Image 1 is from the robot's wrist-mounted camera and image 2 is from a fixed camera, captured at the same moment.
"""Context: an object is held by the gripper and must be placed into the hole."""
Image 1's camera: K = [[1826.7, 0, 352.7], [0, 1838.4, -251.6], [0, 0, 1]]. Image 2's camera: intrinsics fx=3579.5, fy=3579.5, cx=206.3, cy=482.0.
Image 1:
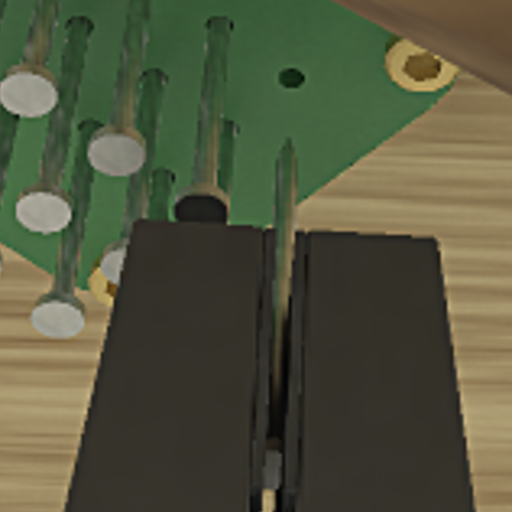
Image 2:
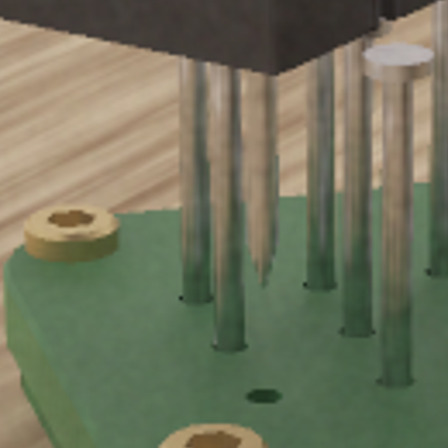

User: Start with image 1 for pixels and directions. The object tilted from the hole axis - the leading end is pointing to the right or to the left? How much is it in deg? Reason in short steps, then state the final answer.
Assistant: Leading end at [288, 138]
30 mm back along its center line: [271, 455]
If it were straight, that would be at [273, 455]
The difference has a component of 1.6 px to the left
At about 14.67 px/mm, that's 1.6 / 14.67 = 0.1 mm
Its tail end leans asin(0.1 / 30) = 0° that way
Final answer: 0°
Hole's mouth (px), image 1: [291, 78]
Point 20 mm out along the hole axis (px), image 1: [282, 261]
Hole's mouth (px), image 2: [264, 396]
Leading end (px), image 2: [263, 287]
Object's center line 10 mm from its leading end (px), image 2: [262, 127]
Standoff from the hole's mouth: 7.0 mm
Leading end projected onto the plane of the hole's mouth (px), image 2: [264, 396]
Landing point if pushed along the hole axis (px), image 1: [291, 78]
